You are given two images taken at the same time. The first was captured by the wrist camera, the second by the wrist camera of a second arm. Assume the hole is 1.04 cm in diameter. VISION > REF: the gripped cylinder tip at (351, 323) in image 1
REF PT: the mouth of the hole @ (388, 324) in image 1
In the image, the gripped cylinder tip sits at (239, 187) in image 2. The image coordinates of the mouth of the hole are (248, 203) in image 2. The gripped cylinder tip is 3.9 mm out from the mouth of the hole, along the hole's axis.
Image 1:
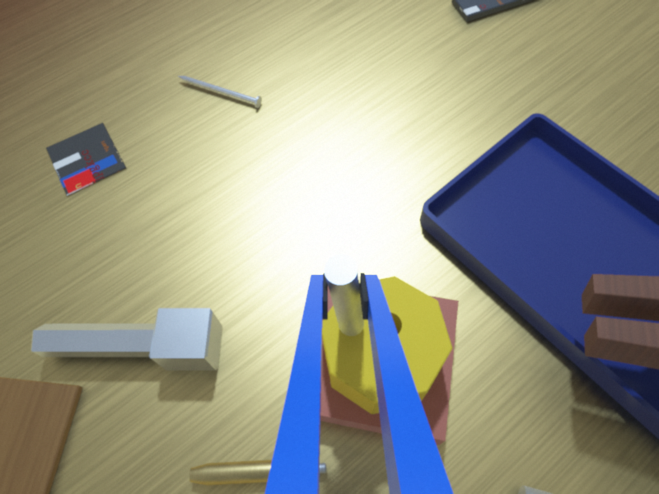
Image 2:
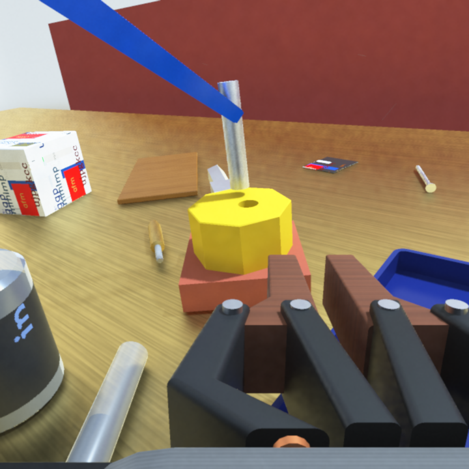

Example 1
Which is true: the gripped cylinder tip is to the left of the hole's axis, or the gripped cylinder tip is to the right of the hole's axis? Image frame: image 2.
left
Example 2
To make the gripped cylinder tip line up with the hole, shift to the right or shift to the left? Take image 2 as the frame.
right
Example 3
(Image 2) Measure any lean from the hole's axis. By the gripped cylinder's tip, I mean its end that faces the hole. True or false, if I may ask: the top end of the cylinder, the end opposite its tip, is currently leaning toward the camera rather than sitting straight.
False
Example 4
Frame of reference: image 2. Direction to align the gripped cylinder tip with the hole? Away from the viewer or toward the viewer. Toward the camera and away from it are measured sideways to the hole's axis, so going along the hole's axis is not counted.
toward
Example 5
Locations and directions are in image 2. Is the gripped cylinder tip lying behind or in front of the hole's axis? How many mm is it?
behind, 14.3 mm
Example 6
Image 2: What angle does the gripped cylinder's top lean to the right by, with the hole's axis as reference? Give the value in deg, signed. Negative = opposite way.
-1
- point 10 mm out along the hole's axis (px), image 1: (390, 316)
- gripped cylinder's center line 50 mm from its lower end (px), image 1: (341, 272)
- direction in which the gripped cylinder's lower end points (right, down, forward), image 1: [0.10, 0.44, 0.89]
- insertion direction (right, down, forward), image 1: [0.03, 0.45, 0.89]
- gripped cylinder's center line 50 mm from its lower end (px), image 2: (228, 86)
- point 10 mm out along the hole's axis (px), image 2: (246, 184)
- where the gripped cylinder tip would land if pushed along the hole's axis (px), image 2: (240, 194)
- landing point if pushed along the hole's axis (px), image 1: (351, 326)
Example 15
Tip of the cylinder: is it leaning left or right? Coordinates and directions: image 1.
Right.
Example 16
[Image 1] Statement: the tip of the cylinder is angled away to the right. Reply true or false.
true
